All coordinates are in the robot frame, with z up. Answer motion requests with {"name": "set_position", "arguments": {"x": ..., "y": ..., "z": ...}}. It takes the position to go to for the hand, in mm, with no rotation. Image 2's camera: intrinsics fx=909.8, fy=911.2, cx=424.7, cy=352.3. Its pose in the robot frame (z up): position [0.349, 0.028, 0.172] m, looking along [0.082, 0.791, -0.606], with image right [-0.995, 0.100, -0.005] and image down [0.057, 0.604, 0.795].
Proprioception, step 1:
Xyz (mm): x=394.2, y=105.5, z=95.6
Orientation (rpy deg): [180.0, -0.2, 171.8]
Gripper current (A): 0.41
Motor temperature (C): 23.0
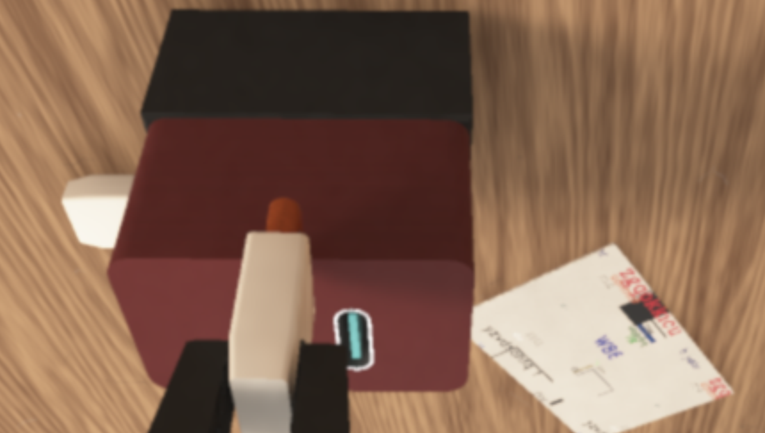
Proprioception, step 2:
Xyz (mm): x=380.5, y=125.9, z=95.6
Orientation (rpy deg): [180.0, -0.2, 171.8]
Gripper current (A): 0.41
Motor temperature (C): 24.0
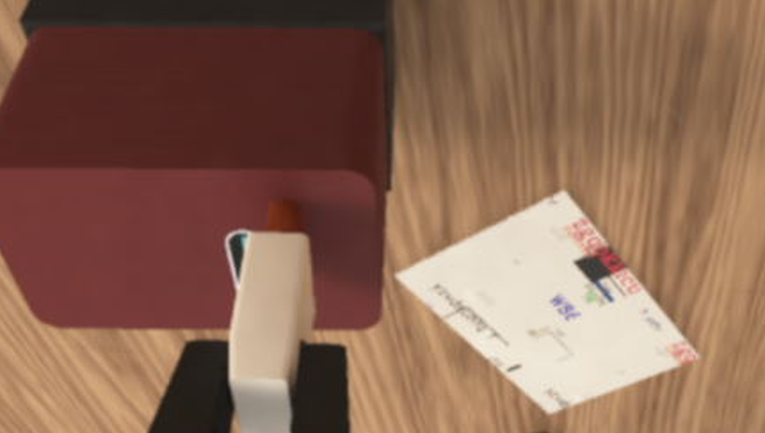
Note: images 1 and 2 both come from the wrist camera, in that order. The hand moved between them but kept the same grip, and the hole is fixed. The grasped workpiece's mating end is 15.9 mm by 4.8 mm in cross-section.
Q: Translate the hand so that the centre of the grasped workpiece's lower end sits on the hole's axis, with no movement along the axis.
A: {"name": "set_position", "arguments": {"x": 388.3, "y": 133.2, "z": 95.6}}

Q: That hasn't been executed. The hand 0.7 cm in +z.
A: {"name": "set_position", "arguments": {"x": 380.5, "y": 125.9, "z": 102.6}}
